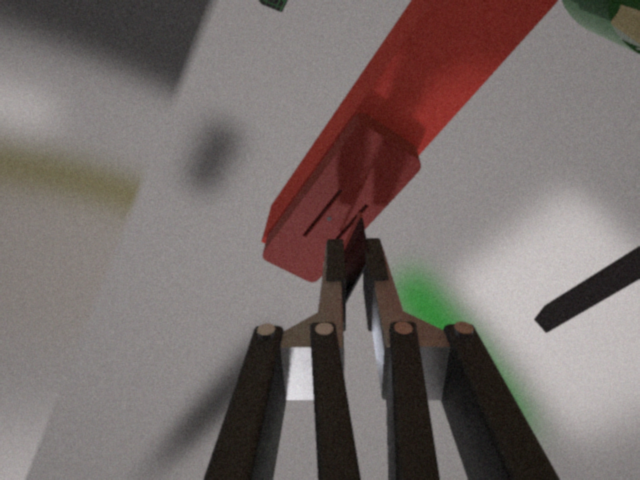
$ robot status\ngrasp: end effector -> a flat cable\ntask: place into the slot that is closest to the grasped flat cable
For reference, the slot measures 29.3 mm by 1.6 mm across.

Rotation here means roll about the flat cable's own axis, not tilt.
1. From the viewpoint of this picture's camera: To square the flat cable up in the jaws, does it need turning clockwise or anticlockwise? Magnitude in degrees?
anticlockwise, 21 degrees
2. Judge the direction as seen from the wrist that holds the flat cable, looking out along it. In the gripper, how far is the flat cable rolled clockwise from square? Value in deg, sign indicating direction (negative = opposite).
+21
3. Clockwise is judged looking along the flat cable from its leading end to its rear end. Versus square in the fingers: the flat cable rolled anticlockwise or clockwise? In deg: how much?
anticlockwise, 21 degrees
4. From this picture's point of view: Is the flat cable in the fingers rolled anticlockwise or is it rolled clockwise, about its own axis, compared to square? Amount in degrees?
clockwise, 21 degrees
